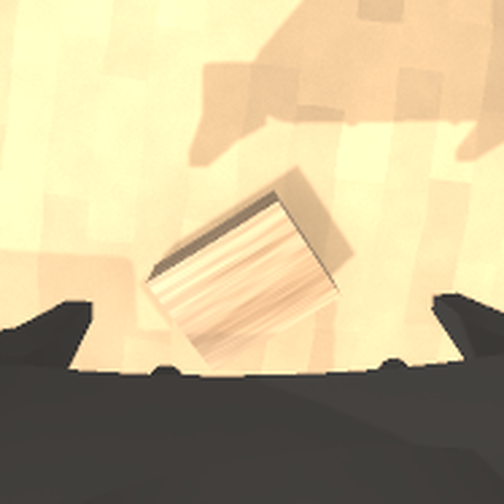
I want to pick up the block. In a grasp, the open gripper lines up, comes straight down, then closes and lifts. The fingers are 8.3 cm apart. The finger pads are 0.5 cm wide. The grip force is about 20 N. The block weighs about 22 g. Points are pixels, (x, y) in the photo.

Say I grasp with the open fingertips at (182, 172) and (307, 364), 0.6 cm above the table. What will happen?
It's held firmly, and lifts cleanly.
